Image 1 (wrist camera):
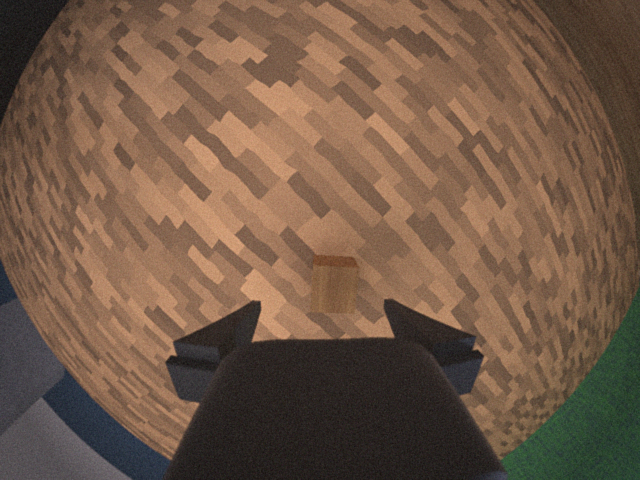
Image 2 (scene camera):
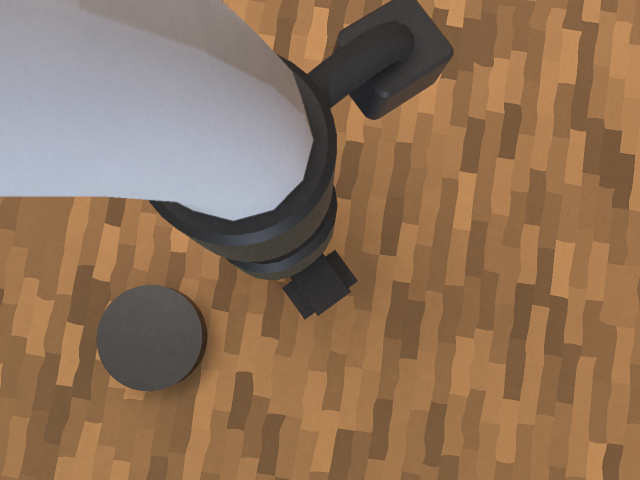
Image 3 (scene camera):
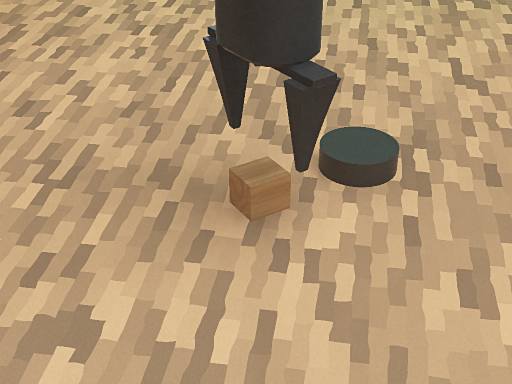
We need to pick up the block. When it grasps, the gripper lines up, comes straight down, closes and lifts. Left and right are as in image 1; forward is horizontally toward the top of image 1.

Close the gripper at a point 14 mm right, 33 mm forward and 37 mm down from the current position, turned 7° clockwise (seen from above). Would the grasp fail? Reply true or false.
true
